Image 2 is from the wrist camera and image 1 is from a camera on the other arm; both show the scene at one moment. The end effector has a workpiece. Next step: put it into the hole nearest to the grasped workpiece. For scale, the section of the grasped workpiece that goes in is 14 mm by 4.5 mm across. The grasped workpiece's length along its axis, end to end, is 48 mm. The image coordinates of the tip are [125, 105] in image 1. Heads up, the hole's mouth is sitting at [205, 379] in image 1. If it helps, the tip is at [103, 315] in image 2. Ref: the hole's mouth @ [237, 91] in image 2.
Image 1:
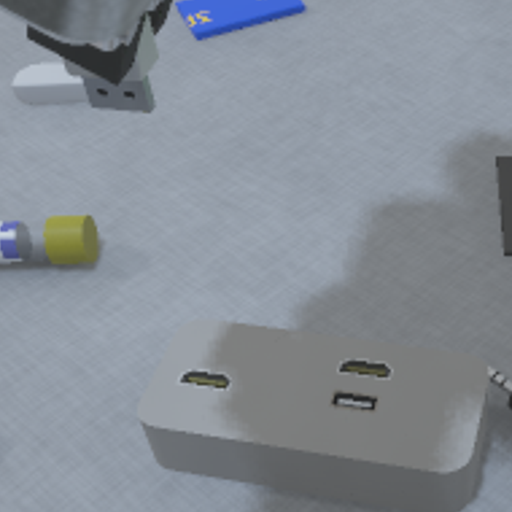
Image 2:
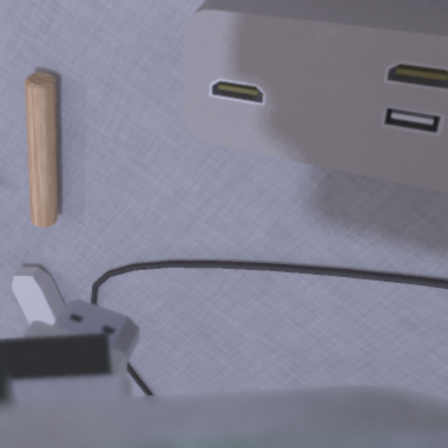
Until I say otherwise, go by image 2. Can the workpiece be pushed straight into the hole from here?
Yes. It's lined up and straight, so push it straight in.
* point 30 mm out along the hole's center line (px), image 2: [204, 145]
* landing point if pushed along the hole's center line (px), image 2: [237, 91]
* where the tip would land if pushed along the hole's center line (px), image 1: [206, 379]
